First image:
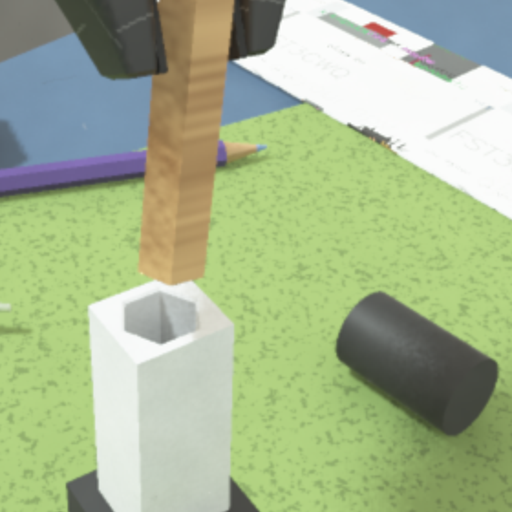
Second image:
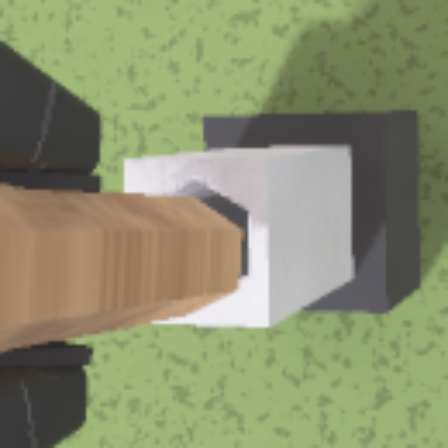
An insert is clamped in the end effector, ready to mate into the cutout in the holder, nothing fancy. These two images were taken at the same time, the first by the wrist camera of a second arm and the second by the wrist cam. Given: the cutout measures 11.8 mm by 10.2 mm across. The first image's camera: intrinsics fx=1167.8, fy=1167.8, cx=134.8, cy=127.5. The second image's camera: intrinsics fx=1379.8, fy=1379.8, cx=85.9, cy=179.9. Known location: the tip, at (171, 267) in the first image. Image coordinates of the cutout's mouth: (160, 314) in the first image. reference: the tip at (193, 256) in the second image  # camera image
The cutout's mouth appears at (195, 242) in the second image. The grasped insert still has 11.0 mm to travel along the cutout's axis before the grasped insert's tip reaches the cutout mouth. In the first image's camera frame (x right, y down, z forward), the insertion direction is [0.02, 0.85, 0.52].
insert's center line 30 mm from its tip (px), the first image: (189, 69)
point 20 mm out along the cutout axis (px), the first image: (158, 199)
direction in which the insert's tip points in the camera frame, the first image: [-0.06, 0.86, 0.50]
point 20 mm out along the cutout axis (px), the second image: (119, 264)
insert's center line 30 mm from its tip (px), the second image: (59, 265)
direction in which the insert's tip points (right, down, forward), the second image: [0.37, 0.03, 0.93]
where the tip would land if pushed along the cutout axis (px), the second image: (229, 244)
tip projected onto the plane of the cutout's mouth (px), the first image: (171, 329)
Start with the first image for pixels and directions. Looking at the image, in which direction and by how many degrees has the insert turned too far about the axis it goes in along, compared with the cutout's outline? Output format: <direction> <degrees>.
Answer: clockwise 3
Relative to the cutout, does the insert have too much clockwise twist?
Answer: Yes.
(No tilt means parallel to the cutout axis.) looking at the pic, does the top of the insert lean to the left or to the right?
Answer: right
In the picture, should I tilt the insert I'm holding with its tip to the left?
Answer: No
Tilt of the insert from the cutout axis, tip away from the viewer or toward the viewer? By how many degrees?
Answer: toward, 2°
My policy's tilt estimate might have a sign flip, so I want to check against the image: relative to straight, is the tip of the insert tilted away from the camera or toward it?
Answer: The tip is tilted toward the camera.
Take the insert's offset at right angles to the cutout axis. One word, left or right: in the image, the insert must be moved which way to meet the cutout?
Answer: left
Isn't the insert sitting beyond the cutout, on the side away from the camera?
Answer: No
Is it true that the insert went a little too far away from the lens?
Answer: No
